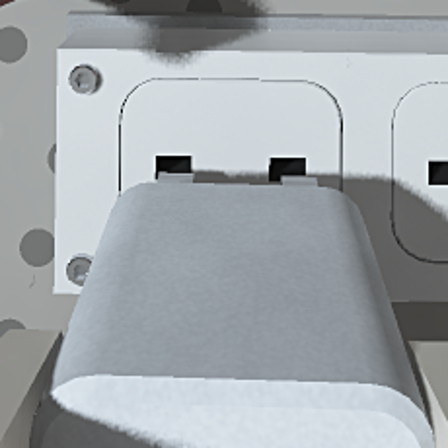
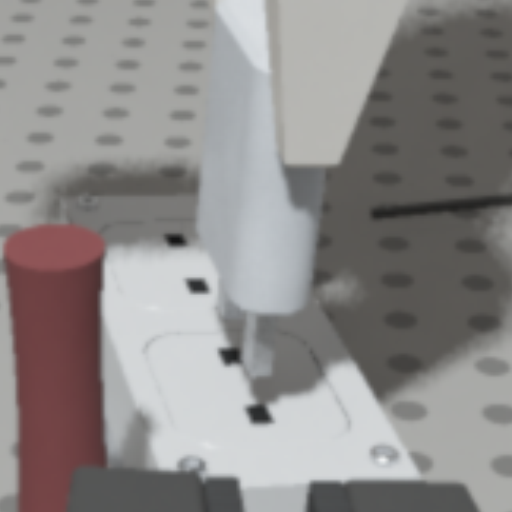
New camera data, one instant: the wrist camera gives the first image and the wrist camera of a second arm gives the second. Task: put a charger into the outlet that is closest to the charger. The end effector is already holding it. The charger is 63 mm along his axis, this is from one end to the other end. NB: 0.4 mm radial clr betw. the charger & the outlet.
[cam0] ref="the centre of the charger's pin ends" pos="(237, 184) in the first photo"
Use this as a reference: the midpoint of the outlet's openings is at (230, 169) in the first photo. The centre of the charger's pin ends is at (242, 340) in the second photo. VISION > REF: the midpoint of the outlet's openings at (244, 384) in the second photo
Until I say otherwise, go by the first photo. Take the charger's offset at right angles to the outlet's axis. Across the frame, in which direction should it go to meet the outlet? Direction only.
left
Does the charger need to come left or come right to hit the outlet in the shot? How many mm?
Left, 1.4 mm
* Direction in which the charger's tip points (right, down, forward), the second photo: [-0.10, 0.87, 0.49]
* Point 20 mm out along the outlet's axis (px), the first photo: (228, 218)
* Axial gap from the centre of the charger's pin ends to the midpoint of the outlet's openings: 9.3 mm
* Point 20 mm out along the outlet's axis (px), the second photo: (254, 295)
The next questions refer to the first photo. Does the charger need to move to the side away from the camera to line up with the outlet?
Yes
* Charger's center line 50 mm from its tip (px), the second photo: (268, 99)
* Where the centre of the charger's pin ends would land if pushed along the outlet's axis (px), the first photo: (237, 163)
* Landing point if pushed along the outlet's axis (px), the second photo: (237, 381)
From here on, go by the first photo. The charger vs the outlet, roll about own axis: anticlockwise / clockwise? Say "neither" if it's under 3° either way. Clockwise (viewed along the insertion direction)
neither
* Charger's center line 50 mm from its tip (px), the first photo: (233, 374)
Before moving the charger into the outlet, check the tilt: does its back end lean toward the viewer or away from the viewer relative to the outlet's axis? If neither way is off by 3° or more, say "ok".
ok
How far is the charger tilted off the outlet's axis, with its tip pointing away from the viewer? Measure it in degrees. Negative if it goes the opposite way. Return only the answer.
0
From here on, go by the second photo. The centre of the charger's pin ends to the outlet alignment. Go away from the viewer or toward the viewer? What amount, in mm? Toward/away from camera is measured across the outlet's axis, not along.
Toward, 1.0 mm
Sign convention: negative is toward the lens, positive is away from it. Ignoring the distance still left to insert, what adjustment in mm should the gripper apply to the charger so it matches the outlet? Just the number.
-1.0
